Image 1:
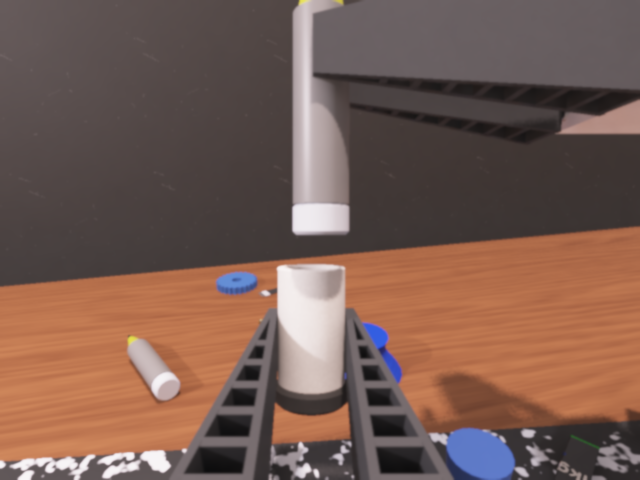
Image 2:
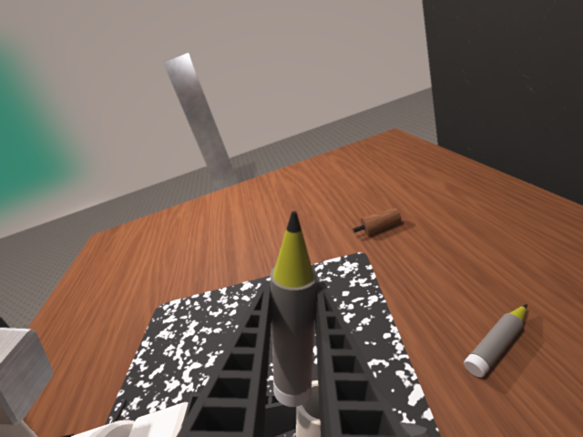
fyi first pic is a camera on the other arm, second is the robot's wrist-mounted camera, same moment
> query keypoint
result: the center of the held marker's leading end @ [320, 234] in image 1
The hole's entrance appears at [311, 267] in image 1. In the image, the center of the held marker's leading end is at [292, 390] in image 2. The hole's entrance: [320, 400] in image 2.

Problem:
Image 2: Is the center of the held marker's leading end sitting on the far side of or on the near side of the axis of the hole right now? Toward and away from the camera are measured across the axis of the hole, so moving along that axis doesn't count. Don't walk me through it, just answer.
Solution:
Near side
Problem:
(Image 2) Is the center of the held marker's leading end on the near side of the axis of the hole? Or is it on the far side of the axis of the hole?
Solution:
Near side
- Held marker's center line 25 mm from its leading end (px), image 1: [321, 156]
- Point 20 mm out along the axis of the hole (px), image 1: [311, 211]
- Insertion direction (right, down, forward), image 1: [0.00, 1.00, 0.03]
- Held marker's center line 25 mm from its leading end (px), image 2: [292, 354]
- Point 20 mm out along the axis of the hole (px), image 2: [322, 374]
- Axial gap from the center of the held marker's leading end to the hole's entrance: 11.9 mm
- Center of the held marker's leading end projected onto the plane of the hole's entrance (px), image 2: [292, 405]
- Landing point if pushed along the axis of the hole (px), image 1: [320, 271]
